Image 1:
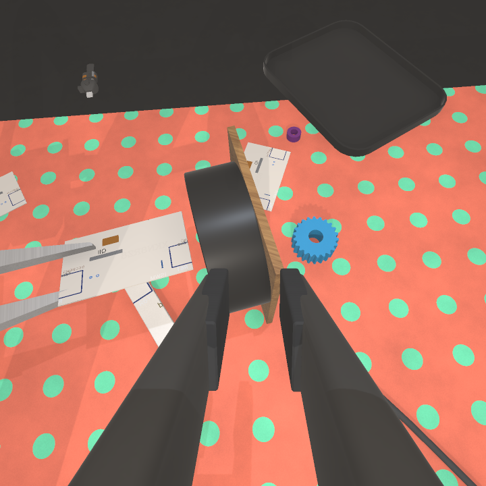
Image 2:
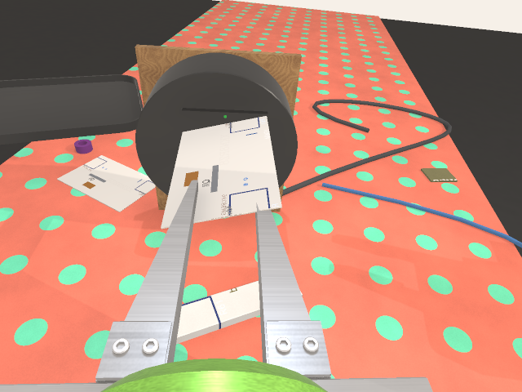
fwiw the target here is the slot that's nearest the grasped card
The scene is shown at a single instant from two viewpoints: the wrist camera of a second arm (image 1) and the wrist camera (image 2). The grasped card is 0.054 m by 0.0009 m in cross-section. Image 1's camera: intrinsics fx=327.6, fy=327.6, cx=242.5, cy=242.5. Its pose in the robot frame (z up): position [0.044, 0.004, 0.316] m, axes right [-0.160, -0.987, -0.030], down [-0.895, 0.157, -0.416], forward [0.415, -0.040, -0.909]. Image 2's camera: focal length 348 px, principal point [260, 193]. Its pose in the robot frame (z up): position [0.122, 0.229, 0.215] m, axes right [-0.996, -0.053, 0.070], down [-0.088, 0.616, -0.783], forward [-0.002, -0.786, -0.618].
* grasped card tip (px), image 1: [187, 238]
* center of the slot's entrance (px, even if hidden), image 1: [198, 232]
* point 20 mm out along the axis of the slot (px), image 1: [169, 239]
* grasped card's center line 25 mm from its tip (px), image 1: [151, 247]
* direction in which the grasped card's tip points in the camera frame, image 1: [0.96, -0.26, 0.08]
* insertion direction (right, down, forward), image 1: [0.96, -0.25, 0.08]
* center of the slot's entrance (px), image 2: [225, 111]
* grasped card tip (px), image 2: [224, 124]
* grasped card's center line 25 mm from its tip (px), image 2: [223, 145]
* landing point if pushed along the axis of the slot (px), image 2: [224, 118]
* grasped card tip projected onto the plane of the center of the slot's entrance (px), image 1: [199, 235]

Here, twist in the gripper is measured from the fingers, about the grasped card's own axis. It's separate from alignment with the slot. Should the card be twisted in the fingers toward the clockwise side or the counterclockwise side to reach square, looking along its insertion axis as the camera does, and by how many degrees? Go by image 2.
the clockwise side, 14.2 degrees

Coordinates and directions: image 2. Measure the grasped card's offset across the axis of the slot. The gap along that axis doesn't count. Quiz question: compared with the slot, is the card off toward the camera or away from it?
Away from it

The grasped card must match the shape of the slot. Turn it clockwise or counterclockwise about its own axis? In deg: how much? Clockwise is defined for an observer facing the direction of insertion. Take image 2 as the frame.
14.2 degrees clockwise

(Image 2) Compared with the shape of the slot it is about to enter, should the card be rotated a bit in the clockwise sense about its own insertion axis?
Yes

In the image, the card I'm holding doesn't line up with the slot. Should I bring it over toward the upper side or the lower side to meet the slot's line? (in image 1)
upper
